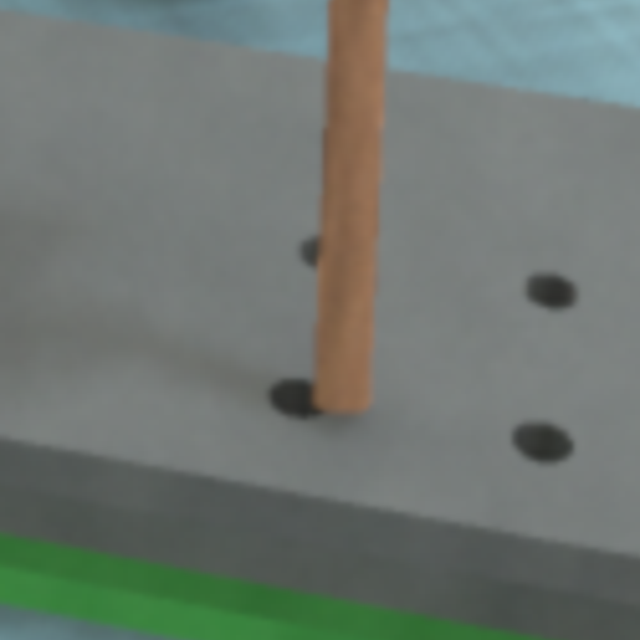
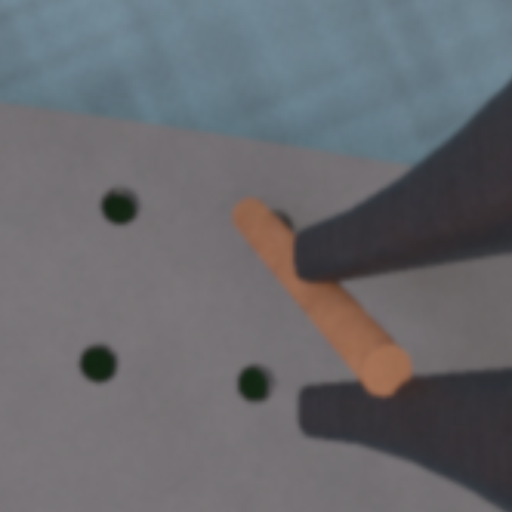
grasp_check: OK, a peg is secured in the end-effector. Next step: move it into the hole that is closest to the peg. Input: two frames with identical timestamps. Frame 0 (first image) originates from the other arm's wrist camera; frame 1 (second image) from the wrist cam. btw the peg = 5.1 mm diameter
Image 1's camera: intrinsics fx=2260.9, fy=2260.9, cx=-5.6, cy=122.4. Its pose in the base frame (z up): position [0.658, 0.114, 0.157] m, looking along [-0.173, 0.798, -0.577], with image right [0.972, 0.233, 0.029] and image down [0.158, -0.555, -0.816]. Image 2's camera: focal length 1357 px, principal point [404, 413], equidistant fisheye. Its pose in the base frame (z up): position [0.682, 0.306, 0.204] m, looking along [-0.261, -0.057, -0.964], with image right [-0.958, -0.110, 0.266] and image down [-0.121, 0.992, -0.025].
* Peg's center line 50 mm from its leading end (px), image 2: [347, 325]
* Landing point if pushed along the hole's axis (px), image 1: [339, 413]
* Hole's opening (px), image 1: [298, 398]

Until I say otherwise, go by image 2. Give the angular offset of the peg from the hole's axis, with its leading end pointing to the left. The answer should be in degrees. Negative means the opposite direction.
4

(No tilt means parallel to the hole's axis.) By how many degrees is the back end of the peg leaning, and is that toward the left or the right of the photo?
4°, toward the right.
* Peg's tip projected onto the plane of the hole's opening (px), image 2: [248, 217]

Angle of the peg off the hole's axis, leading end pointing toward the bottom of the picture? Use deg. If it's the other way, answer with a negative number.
-23

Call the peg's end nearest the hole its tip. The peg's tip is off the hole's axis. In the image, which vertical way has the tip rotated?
Up
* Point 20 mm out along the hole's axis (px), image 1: [323, 224]
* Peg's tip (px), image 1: [341, 403]
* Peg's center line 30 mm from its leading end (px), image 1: [355, 77]

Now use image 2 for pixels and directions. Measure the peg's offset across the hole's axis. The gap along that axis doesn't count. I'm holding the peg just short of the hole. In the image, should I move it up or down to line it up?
down

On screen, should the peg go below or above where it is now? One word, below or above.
below
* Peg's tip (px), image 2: [250, 215]

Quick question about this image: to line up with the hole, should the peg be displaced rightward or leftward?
It should be displaced rightward.
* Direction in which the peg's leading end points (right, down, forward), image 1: [-0.01, 0.98, 0.21]
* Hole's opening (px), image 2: [275, 228]
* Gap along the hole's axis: 0.0012 m

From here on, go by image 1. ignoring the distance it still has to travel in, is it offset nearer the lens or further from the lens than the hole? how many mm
nearer the lens, 1.1 mm

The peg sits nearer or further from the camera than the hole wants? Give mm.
Nearer, 1.1 mm.
